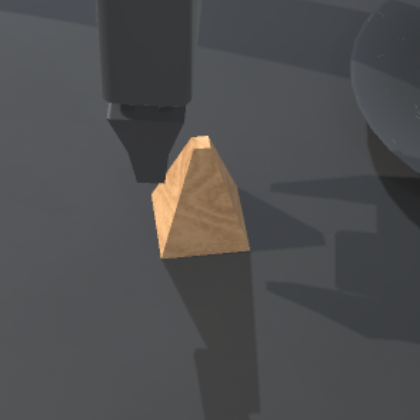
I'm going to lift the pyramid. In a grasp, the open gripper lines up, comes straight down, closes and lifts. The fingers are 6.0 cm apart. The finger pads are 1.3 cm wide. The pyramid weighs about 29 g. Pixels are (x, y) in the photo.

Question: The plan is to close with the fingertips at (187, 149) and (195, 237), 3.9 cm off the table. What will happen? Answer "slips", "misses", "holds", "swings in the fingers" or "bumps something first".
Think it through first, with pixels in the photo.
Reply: Way in: clear.
The fingers overlap it by 1.8 cm from their tips.
Width at the pads: 2.0 cm
Once gripped, the pads press on it about 20° from head-on.
Weight: about 29 g
Center of mass: (200, 199), 0.5 cm horizontally from the middle of where it's gripped
The pads can hold that.
Answer: holds
